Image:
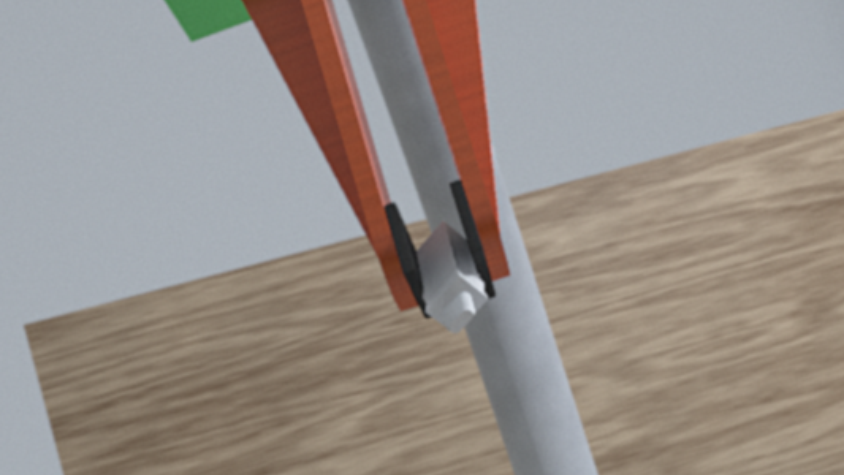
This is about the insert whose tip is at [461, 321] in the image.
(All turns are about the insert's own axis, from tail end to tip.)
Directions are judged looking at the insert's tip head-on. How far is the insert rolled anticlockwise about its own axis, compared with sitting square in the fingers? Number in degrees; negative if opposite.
+31

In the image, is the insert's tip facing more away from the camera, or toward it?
toward

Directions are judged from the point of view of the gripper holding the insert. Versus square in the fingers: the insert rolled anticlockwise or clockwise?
clockwise

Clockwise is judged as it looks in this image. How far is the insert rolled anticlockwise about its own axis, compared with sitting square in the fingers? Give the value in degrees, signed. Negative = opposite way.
+31
